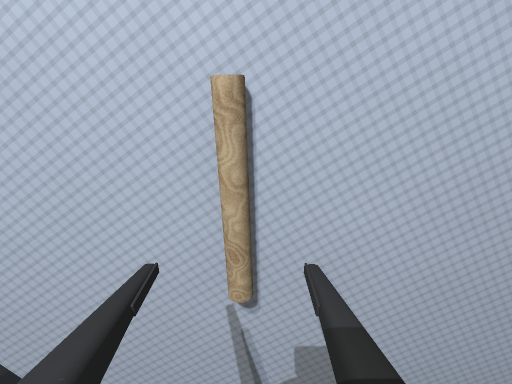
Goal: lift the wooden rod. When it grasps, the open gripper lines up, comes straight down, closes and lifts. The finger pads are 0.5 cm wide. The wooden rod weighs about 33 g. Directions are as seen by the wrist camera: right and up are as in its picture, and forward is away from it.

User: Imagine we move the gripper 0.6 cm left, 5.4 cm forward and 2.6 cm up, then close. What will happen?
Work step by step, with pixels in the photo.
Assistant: Open fingertips: (180, 205) and (279, 206)
Their height above the table: 1.8 cm
Way in: clear.
The fingers overlap it by 0.3 cm from their tips.
They meet a corner or a slope.
That's too steep for friction to hold.
Answer: It slips out of the fingers as they lift.
